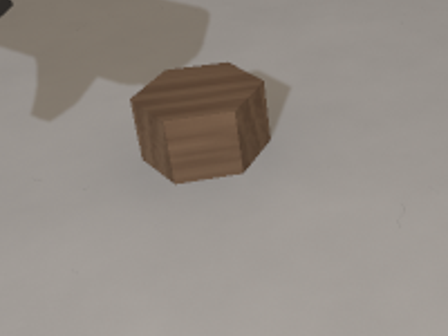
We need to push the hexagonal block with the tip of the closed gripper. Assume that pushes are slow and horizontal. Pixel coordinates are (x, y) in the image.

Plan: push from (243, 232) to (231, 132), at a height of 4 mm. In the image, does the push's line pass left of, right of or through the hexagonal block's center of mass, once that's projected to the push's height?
Right of it

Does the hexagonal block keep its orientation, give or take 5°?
No
